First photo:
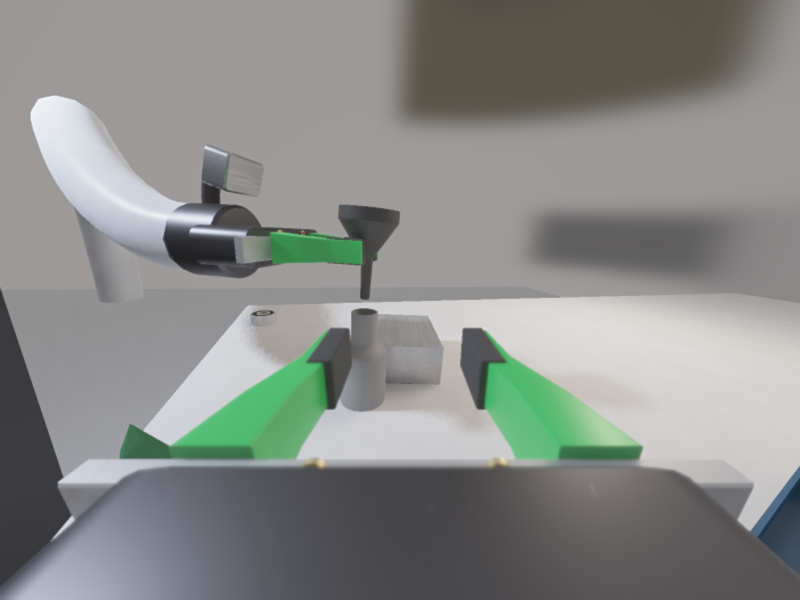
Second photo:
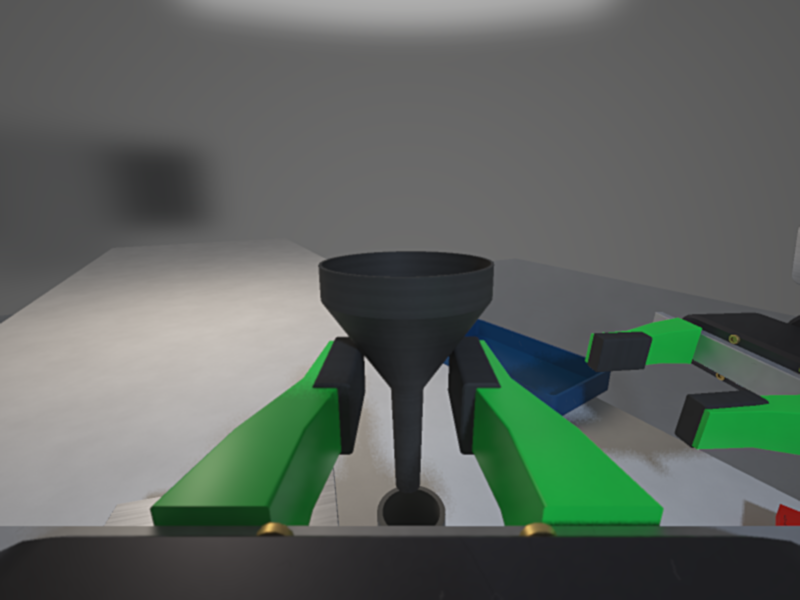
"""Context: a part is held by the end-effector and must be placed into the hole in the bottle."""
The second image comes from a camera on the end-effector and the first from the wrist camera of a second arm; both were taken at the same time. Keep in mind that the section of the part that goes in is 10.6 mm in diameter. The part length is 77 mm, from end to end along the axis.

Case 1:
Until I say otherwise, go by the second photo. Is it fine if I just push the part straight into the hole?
Yes. It's lined up and straight, so push it straight in.
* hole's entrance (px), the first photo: [364, 311]
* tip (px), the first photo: [364, 298]
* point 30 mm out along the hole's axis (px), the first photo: [365, 279]
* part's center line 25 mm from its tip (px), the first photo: [366, 271]
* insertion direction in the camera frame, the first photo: [-0.06, 0.97, 0.25]
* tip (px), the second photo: [407, 483]
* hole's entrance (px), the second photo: [411, 510]
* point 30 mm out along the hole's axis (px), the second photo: [411, 437]
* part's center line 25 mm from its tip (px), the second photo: [407, 418]
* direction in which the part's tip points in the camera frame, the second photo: [0.01, 0.97, 0.24]
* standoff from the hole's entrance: 12.0 mm
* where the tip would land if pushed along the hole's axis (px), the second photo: [407, 512]
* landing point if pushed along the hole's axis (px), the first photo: [364, 311]
